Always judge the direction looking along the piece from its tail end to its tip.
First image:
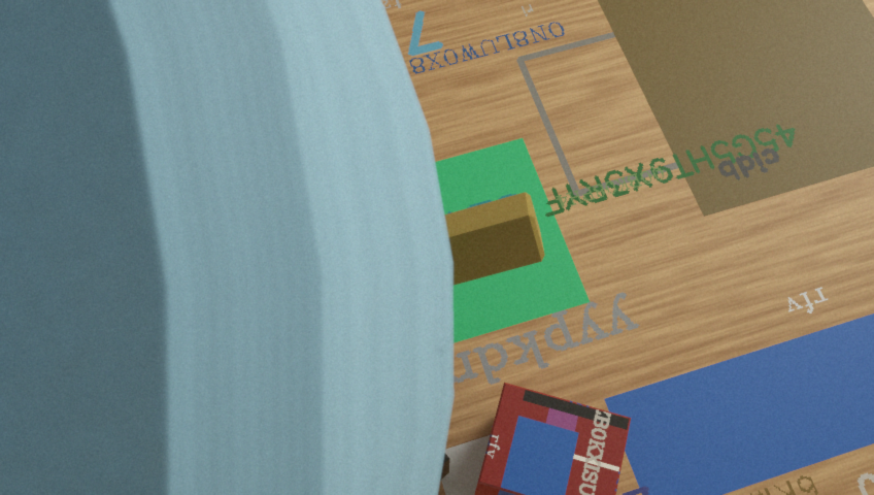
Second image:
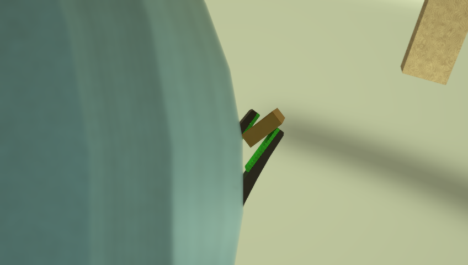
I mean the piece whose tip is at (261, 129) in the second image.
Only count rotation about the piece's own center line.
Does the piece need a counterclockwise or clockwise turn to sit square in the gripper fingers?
clockwise
